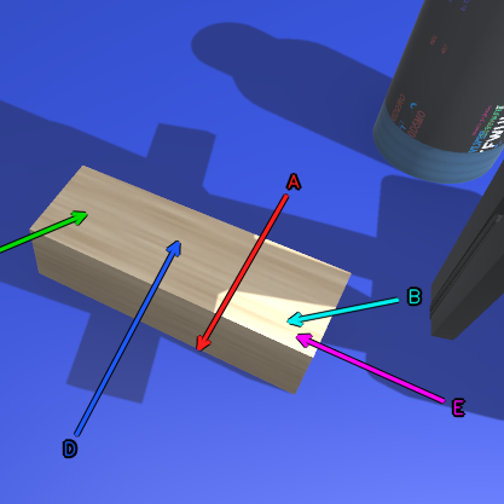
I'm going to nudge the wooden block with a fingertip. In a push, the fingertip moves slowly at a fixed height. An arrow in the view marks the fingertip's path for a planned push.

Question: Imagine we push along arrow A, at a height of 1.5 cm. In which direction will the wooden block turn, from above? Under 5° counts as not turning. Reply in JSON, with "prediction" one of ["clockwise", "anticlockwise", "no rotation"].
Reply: {"prediction": "clockwise"}
